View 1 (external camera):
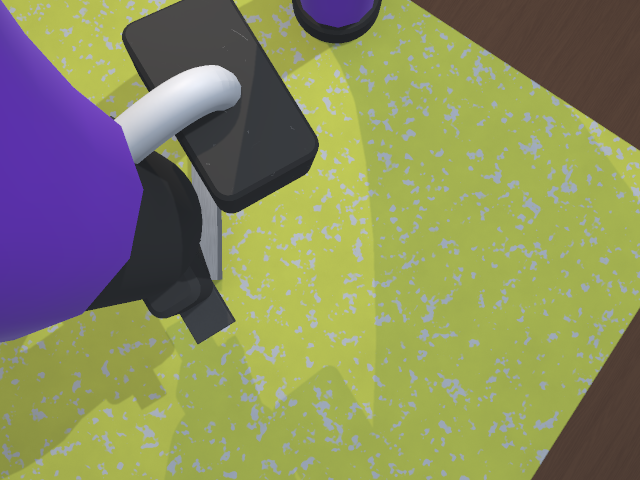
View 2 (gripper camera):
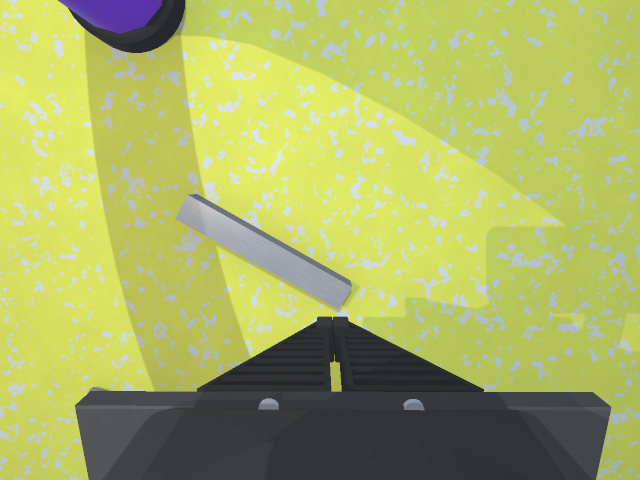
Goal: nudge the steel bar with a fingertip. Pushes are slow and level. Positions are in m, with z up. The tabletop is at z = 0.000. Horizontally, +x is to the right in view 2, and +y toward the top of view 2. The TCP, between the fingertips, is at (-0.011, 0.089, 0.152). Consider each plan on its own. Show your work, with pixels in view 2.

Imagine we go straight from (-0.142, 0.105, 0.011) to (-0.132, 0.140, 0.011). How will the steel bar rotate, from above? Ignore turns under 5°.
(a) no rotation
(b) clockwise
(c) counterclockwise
Center of mass: (267, 251)
Path: (179, 237) to (188, 197)
Looking along the push, its line passes 0.078 m left of the center of mass.
Pushing on the left turns it clockwise.
Answer: b

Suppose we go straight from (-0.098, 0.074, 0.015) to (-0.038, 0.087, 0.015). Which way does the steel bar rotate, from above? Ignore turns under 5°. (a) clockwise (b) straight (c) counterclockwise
Center of mass: (267, 251)
Path: (229, 272) to (296, 258)
Looking along the push, its line passes 0.011 m right of the center of mass.
Pushing on the right turns it counterclockwise.
Answer: c
